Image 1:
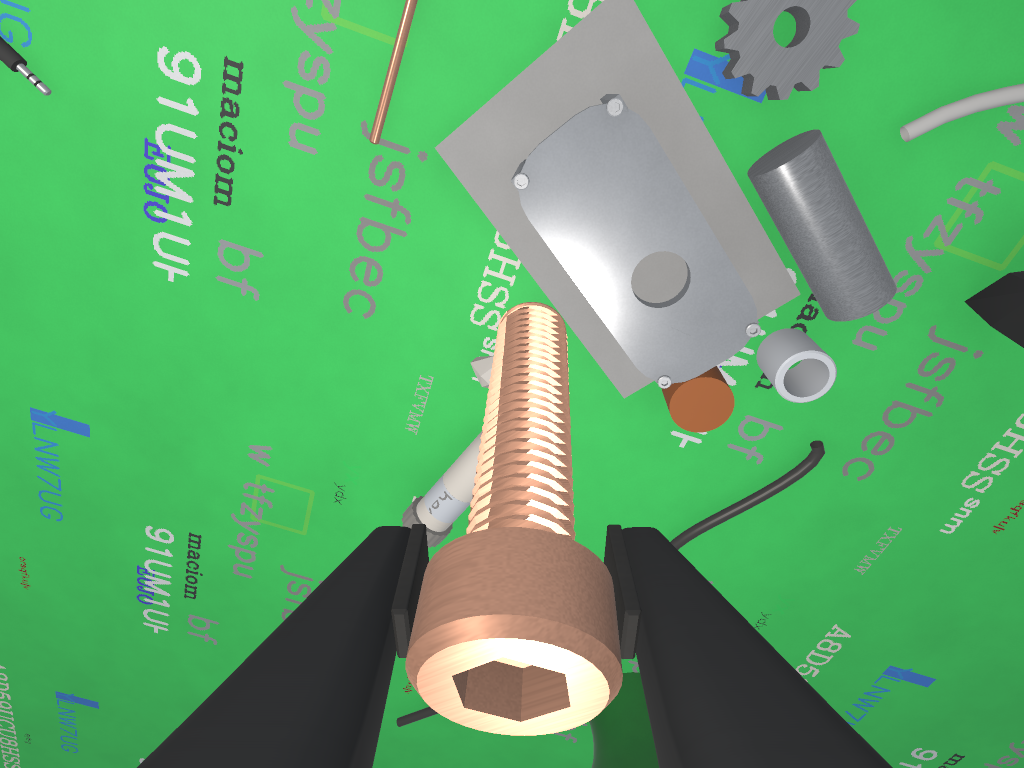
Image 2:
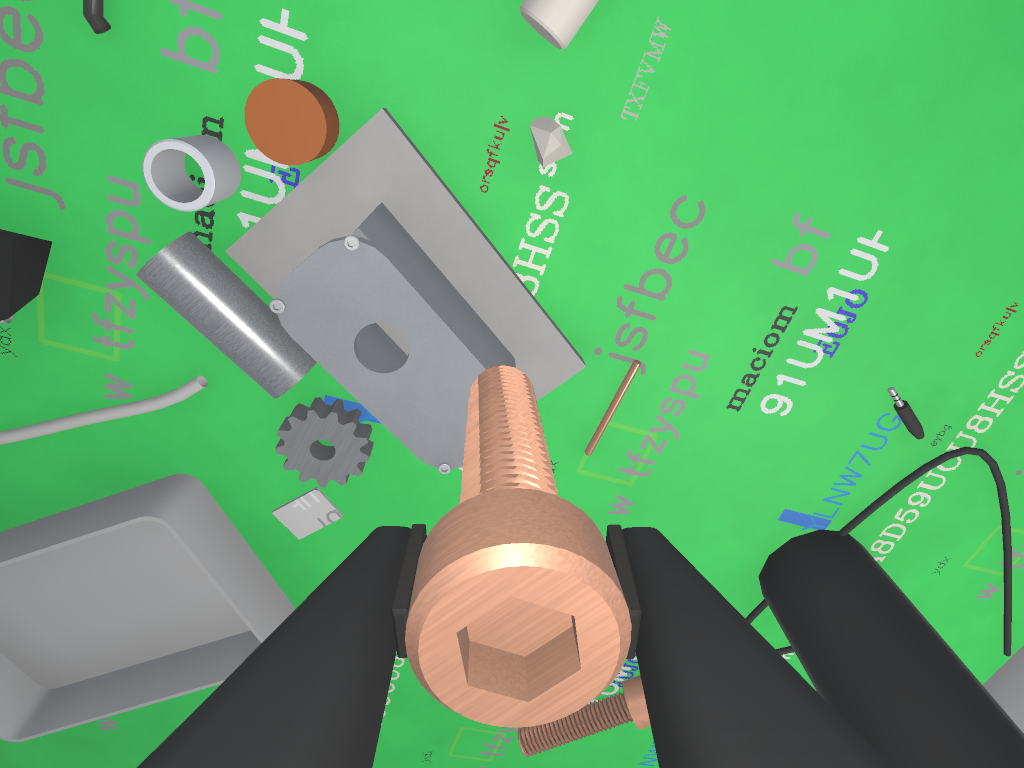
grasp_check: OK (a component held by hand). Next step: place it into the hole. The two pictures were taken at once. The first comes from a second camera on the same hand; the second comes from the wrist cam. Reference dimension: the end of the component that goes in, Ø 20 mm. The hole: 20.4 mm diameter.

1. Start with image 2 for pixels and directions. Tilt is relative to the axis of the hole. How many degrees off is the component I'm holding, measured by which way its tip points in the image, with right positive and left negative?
2.4°
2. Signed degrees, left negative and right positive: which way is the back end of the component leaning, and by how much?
-2.4°
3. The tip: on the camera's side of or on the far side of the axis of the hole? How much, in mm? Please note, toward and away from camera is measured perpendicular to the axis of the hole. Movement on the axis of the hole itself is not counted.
11.0 mm to the camera's side
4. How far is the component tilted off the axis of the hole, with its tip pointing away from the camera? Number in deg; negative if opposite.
7.9
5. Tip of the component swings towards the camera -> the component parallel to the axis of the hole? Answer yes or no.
yes
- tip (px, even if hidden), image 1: (532, 331)
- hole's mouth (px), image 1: (660, 280)
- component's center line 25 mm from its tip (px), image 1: (529, 381)
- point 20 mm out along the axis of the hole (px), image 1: (671, 298)
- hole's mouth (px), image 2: (381, 348)
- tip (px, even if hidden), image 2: (502, 394)
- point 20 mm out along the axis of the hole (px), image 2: (372, 371)
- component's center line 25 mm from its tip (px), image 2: (504, 427)
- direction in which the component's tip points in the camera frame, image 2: [-0.04, -0.31, 0.95]
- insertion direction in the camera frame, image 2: [-0.06, -0.45, 0.89]
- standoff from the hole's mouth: 44.0 mm
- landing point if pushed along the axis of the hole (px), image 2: (497, 339)
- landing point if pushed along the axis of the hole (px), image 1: (537, 284)
